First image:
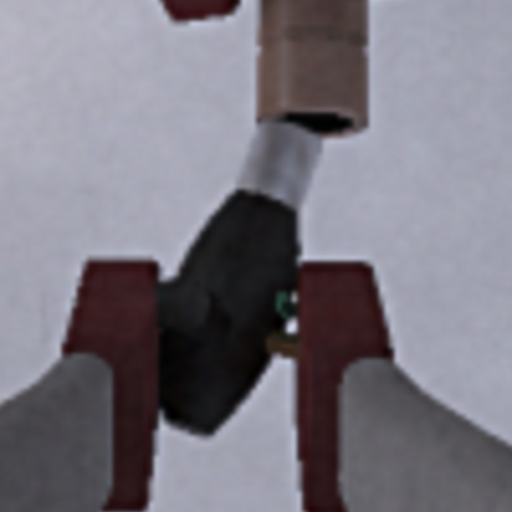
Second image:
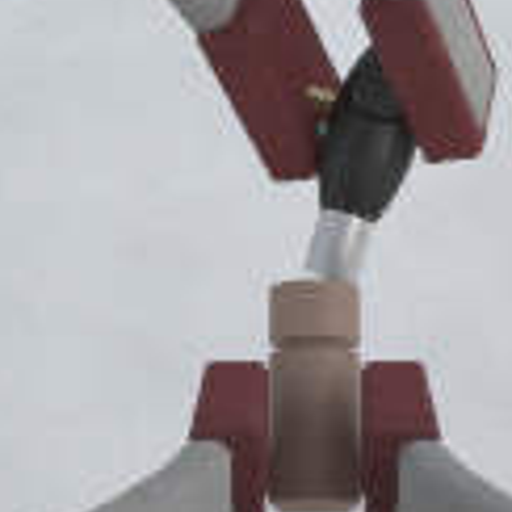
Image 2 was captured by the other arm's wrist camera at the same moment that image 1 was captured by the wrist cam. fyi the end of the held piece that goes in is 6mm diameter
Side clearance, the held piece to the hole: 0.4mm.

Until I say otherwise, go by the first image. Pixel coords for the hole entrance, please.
(313, 123)

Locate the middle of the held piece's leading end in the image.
(290, 134)

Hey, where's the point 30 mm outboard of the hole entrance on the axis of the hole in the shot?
(312, 477)

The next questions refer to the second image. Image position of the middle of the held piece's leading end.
(330, 277)

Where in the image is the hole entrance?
(314, 289)

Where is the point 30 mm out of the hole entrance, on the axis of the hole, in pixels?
(314, 26)

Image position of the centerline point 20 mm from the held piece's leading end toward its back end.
(381, 98)

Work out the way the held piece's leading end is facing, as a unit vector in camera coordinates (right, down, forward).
[-0.28, 0.96, -0.08]

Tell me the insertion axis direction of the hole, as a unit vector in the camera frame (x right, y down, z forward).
[0.00, 0.97, -0.25]

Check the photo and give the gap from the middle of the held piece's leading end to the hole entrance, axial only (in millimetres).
1.1 mm

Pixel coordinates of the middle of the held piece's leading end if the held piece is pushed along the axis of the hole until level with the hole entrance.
(330, 287)

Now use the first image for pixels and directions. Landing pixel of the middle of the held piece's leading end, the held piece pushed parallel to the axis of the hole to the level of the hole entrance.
(290, 122)

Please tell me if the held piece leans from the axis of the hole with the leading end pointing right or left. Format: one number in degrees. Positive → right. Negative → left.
18
